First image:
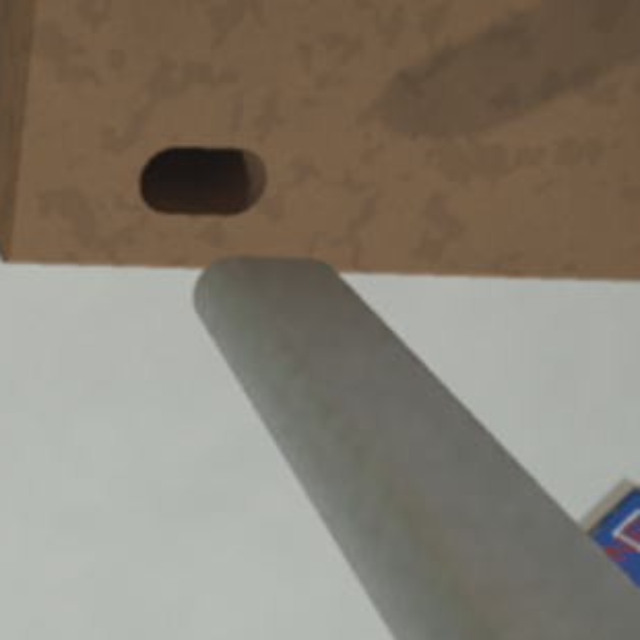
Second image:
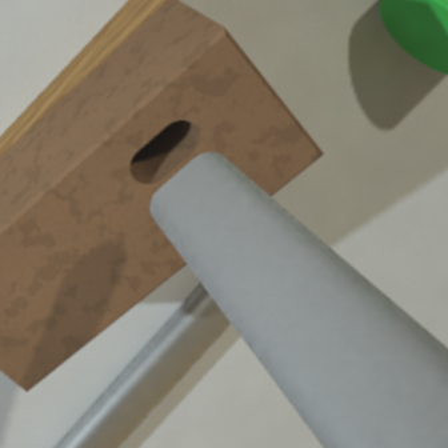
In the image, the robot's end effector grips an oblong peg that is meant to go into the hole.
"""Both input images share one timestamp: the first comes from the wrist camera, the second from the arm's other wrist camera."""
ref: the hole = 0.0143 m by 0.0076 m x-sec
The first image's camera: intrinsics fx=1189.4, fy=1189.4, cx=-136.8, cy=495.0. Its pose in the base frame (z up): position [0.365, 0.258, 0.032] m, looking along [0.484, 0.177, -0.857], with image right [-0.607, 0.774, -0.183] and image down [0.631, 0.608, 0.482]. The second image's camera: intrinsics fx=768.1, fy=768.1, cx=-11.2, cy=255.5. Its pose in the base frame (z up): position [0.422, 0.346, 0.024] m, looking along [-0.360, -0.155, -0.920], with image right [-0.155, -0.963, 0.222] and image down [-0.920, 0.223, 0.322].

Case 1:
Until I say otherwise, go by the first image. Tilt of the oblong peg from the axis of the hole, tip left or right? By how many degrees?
Right, 2°
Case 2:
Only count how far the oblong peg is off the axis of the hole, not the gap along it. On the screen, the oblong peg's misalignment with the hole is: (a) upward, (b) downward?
(b) downward
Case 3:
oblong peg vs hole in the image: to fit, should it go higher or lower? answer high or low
high
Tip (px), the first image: x=266, y=293
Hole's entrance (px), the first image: x=202, y=181
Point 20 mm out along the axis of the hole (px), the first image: x=259, y=237
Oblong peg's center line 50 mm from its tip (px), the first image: x=500, y=597
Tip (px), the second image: x=190, y=189
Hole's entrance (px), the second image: x=164, y=152
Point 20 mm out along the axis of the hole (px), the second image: x=198, y=196
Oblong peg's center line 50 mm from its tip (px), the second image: x=363, y=376
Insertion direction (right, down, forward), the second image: [-0.07, -0.46, 0.88]
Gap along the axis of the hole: 24.1 mm
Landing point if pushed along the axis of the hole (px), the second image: x=149, y=138
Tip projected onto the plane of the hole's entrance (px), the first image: x=198, y=219
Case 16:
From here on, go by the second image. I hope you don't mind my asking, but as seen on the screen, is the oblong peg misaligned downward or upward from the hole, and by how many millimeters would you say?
Upward, 2.9 mm
